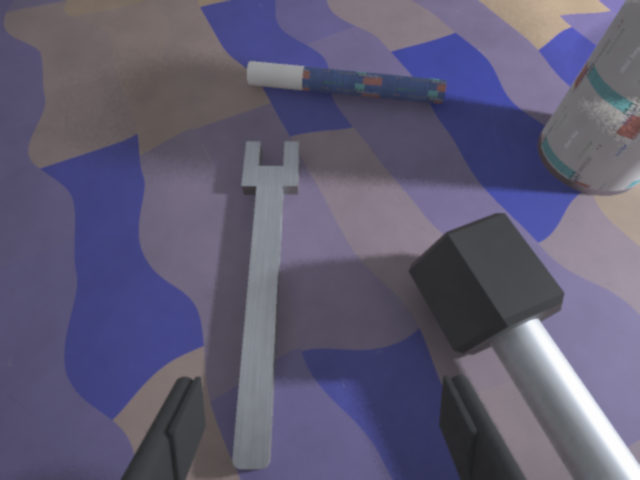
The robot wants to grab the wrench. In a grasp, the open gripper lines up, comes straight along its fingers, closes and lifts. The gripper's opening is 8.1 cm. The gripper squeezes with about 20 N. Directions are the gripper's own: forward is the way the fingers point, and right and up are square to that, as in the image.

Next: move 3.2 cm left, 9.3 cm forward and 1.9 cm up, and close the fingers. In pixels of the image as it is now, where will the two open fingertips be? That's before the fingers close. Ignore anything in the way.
[188, 261] and [336, 260]

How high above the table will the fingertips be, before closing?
1.0 cm

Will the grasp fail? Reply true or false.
false
